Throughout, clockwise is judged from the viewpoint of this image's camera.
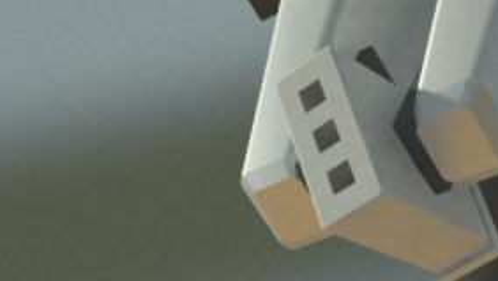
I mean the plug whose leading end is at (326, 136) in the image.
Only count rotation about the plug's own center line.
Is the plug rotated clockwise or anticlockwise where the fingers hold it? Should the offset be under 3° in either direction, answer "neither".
anticlockwise
